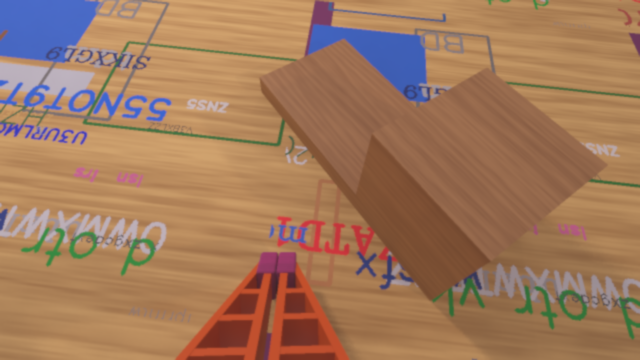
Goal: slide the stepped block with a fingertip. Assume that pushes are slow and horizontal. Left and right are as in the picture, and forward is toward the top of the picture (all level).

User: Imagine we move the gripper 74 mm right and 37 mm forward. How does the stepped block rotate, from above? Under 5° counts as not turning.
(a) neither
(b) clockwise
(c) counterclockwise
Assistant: c

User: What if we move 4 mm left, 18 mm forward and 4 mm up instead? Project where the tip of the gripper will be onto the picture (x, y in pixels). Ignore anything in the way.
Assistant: [270, 217]
